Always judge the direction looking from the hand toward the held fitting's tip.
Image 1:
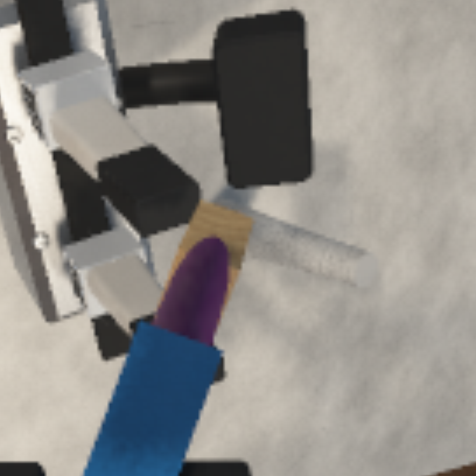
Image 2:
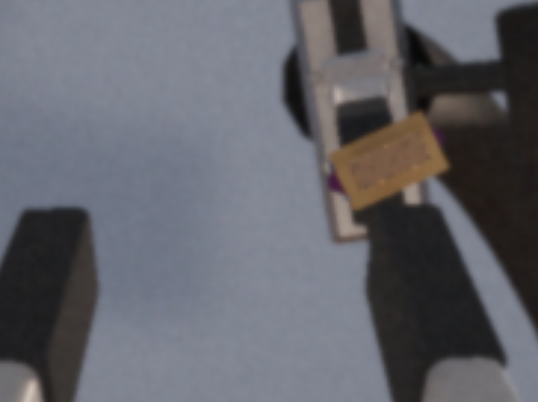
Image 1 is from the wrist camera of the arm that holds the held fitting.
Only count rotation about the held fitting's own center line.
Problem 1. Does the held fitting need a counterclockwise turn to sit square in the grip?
yes
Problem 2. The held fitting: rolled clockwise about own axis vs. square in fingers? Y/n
yes
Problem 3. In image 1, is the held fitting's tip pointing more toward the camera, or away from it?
away
